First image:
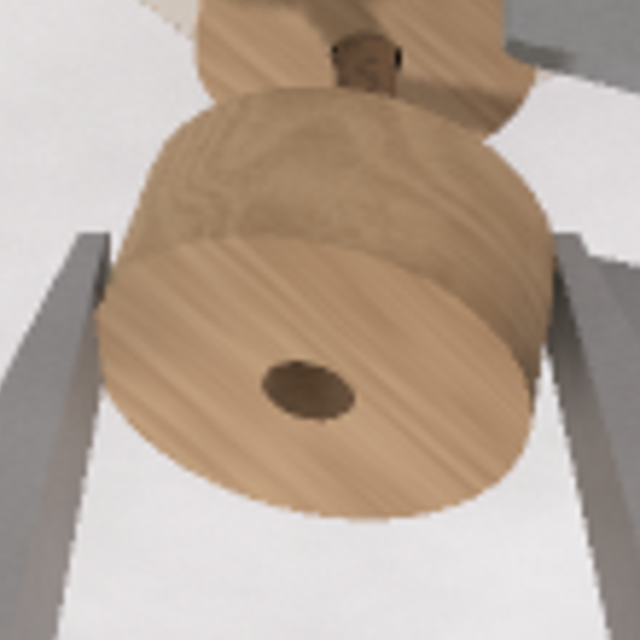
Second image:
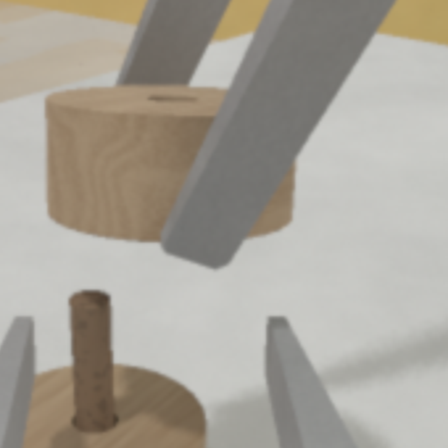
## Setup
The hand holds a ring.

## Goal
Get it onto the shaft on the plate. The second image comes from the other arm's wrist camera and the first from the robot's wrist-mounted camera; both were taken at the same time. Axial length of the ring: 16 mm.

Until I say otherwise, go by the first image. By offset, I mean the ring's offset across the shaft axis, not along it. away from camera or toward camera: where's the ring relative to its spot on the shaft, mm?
toward camera, 12.2 mm
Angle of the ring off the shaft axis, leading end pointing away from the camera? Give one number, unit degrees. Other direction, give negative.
4
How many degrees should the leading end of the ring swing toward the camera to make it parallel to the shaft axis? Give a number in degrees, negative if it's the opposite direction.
4
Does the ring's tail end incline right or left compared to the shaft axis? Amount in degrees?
Left, 9°
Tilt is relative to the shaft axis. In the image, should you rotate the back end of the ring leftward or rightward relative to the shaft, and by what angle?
Rightward, 9°
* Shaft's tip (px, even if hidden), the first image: (359, 222)
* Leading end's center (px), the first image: (348, 240)
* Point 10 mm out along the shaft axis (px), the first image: (355, 310)
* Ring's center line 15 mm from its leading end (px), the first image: (310, 381)
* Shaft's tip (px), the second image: (90, 299)
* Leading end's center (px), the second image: (169, 213)
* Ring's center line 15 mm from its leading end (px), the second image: (172, 106)
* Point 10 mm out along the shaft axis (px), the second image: (87, 235)
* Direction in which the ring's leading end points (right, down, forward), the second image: [-0.02, 0.94, 0.35]
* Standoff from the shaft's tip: 11.7 mm
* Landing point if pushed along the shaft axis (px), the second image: (169, 287)
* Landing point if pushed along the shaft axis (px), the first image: (353, 135)
